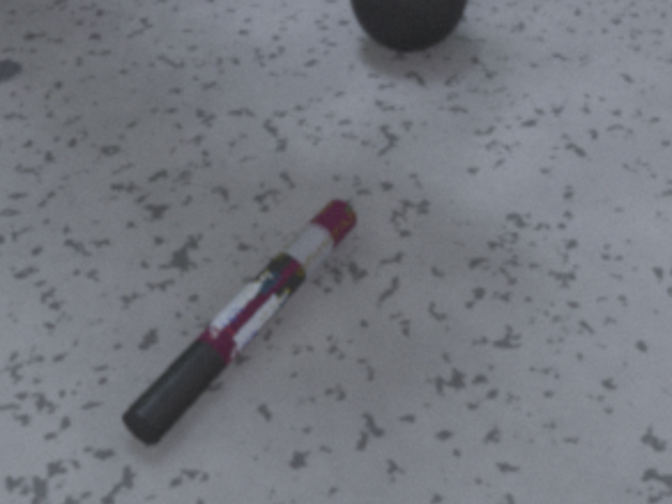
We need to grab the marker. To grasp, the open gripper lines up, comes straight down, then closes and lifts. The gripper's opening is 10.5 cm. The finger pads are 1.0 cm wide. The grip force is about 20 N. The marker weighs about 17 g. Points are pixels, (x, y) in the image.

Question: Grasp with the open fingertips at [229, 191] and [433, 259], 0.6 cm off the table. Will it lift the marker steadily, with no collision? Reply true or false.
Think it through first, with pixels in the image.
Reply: Way in: clear.
The fingers overlap it by 1.0 cm from their tips.
Width at the pads: 1.5 cm
Once gripped, the pads press on it head-on.
Weight: about 17 g
Center of mass: [251, 309], 6.4 cm horizontally from the middle of where it's gripped
The pads can hold that.
Answer: true
